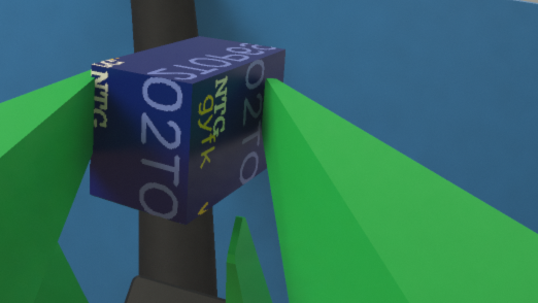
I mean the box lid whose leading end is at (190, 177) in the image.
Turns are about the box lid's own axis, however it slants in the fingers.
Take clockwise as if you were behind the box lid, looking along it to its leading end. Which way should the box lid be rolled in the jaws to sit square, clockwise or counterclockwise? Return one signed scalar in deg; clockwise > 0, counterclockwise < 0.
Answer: -30
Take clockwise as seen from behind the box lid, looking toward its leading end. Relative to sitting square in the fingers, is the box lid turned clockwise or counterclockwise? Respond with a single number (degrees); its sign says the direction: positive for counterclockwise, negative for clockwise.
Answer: -30
